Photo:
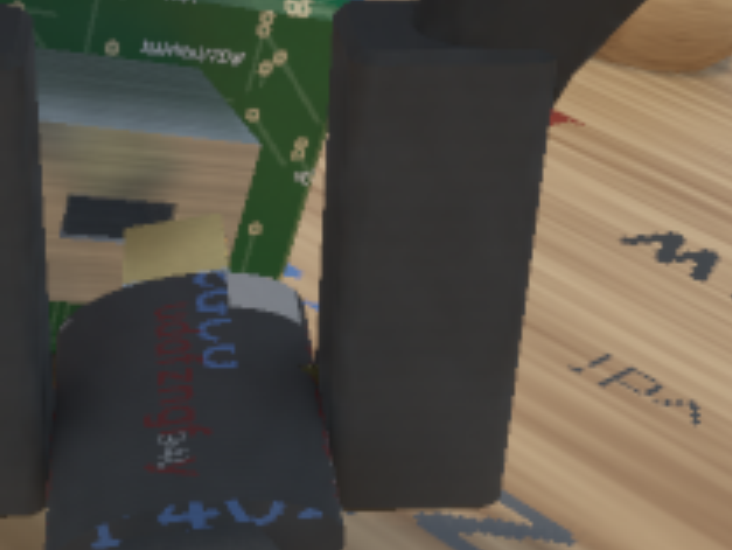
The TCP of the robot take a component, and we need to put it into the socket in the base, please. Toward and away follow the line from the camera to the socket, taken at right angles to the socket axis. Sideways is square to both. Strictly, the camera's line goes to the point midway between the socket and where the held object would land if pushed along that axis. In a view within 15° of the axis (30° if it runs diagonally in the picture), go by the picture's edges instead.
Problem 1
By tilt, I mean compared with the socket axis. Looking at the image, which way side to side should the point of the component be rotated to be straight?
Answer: Left

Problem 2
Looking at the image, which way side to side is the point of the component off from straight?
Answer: Right

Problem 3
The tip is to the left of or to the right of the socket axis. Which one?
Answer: Right
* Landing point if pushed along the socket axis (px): [159, 209]
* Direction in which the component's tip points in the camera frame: [-0.02, -0.54, 0.84]
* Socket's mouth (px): [119, 220]
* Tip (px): [174, 233]

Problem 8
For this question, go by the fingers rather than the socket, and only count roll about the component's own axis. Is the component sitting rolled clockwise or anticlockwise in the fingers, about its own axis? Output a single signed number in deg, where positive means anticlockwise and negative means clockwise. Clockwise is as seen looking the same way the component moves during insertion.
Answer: 9
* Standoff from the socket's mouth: 3 mm
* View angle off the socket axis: 31°

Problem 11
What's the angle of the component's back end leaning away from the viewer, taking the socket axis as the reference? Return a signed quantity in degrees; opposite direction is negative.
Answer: -11

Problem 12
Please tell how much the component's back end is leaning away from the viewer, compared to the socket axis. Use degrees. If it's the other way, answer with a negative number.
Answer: -11

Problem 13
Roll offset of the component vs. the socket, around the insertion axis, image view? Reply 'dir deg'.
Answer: ccw 22

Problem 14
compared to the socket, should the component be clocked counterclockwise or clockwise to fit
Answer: clockwise
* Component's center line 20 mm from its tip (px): [183, 390]
